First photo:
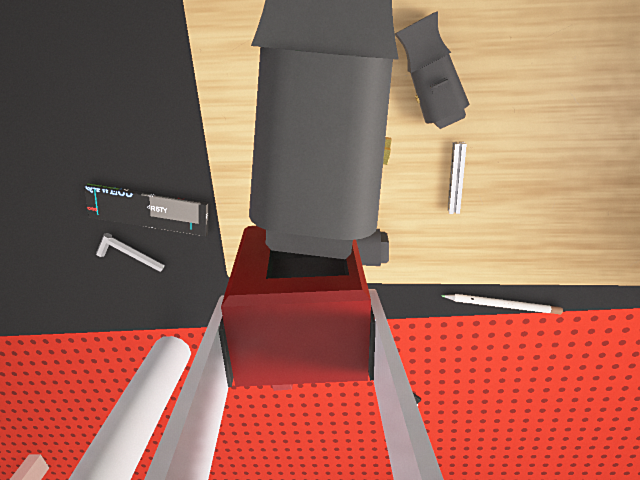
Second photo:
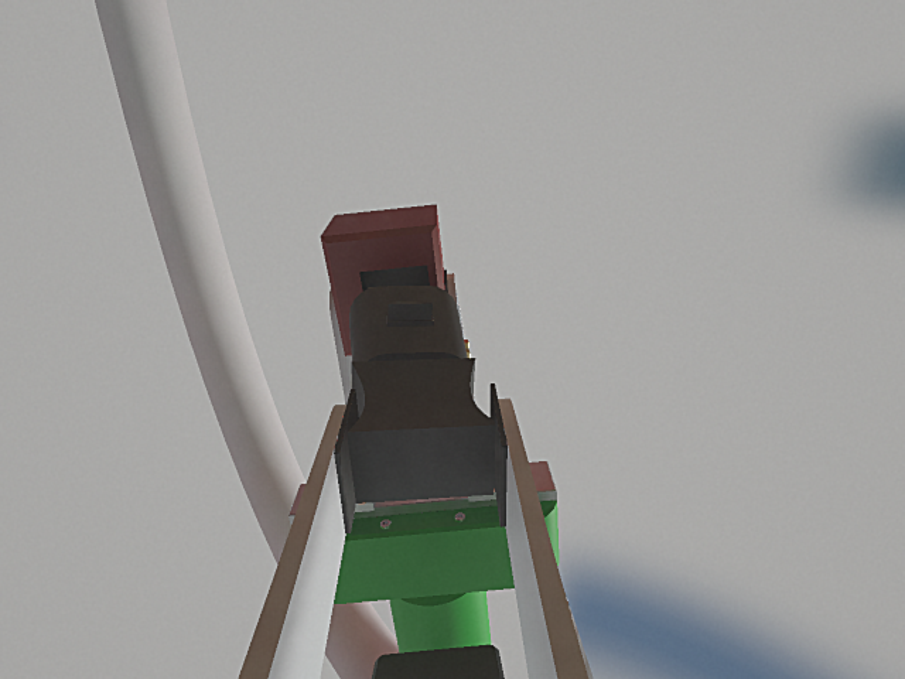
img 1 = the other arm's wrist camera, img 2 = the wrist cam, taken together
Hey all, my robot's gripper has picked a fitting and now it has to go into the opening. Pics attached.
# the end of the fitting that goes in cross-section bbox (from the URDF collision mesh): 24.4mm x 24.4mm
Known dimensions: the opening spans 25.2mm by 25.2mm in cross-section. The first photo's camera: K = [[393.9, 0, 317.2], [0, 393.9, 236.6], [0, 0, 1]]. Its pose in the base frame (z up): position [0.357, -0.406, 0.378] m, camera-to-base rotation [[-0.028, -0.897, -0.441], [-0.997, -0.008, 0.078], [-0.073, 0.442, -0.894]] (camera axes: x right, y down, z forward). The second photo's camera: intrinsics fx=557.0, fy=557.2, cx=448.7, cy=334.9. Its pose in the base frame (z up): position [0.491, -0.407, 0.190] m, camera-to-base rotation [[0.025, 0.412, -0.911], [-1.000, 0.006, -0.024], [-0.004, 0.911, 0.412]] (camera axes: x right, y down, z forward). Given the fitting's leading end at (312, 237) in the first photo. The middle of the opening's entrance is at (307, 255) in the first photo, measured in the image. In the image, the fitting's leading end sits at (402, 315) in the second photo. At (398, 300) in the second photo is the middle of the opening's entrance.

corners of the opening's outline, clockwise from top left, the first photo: (271, 239), (342, 236), (349, 275), (265, 278)
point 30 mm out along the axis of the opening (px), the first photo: (303, 167)
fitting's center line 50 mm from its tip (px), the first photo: (326, 64)
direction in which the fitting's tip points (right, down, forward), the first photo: [-0.08, 0.88, 0.47]
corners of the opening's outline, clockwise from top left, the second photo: (359, 272), (427, 265), (434, 326), (370, 333)
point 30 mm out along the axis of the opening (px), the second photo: (392, 335)
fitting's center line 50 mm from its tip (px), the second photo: (413, 385)
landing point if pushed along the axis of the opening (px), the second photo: (404, 306)
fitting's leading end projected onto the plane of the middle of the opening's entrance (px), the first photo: (313, 259)

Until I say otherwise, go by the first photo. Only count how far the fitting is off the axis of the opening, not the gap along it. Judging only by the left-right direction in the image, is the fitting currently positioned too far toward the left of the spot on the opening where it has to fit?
No

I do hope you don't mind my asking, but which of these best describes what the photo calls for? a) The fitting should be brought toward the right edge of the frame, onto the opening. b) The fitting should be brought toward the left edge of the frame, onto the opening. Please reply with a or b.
b

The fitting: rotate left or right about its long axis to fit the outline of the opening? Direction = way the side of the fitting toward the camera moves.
right

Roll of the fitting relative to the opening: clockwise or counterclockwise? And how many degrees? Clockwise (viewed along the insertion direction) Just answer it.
clockwise, 8°

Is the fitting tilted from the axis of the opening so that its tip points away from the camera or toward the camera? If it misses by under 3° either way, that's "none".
none

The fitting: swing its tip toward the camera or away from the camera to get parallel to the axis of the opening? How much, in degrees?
toward, 1°

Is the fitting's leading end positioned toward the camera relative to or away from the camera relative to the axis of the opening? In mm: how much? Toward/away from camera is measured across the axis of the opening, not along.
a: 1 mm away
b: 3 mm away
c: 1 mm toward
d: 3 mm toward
d

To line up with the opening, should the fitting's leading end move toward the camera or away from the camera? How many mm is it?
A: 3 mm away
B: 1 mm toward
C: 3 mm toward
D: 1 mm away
A

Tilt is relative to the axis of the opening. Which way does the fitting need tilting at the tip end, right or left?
Right

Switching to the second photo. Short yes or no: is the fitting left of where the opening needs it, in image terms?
No

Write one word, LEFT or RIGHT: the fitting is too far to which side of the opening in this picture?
RIGHT

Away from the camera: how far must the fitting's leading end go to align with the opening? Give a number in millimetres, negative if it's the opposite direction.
-2

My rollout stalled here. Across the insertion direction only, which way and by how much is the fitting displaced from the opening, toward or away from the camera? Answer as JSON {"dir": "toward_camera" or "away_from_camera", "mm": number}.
{"dir": "away_from_camera", "mm": 2}

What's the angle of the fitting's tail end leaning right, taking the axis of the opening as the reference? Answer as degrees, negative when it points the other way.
6

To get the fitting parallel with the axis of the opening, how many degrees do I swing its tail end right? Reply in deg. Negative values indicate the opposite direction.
-6
